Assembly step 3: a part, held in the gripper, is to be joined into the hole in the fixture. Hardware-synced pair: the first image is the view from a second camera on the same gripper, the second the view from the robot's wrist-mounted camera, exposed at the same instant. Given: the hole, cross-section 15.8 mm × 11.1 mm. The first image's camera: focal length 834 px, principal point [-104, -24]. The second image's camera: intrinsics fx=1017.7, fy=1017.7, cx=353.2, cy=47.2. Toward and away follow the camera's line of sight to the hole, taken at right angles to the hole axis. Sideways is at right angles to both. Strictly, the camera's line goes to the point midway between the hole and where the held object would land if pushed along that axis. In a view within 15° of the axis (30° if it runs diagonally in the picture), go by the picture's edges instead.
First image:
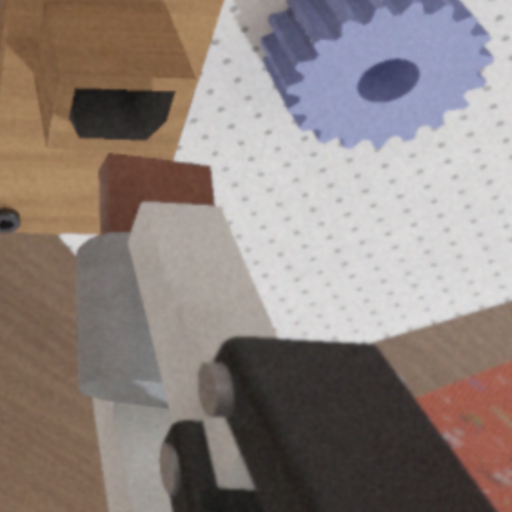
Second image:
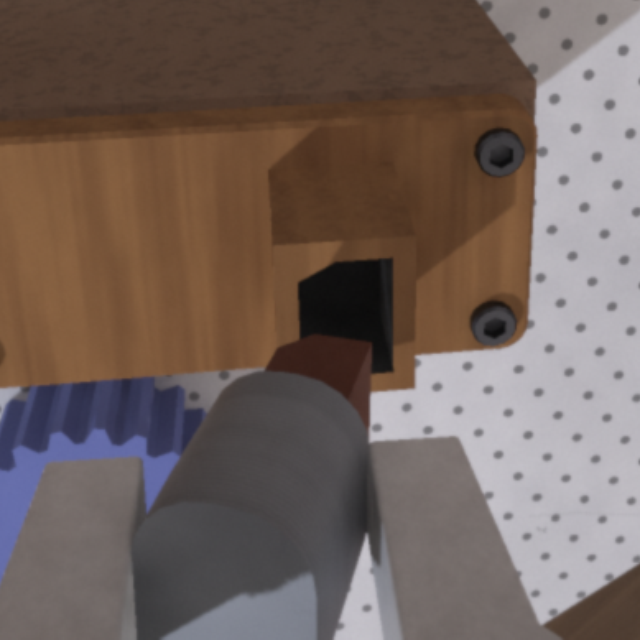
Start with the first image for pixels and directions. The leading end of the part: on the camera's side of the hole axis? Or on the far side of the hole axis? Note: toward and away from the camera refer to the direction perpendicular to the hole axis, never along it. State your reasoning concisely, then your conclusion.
The first image: tip at [149, 171], hole at [118, 115]
The second image: tip at [324, 396], hole at [346, 319]
Let g be the gap along the axis, d the offset away from the first image's camera, and s the offset to the right in the first image
s ≈ 2.0 mm
In the first image it looks 9.3 mm out along the axis: 0.72 g + 0.7 d - 0.01 s = 9.3
In the second image it looks -3.8 mm across the axis (right is positive): -0.97 d + 0.26 s = -3.8
Solving: g = 8.6 mm, d = 4.5 mm
Final answer: Far side
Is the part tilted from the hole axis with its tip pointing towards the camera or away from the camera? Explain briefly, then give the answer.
If it were straight, the part would be seen about 50° from end-on
It's seen about 66° from end-on
Its rear end leans 66 - 50 = 16° away from the camera, so its tip points towards the camera
Final answer: Towards
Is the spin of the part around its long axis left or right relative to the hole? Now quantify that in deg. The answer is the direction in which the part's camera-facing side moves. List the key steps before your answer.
Across its tip, its midline runs from [99, 165] to [199, 178]
Matched to the hole, that would run from [99, 166] to [199, 177]
So it's rolled about 2° right
Final answer: 2° right
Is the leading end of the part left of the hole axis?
No
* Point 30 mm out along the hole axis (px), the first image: [165, 278]
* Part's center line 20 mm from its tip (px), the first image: [158, 306]
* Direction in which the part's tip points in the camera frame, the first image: [0.12, -0.81, 0.58]
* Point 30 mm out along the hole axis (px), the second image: [380, 517]
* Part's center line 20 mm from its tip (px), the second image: [266, 521]
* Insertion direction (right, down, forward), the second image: [-0.11, -0.34, 0.94]
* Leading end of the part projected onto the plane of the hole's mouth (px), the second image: [318, 348]
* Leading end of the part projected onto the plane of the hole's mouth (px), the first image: [137, 131]
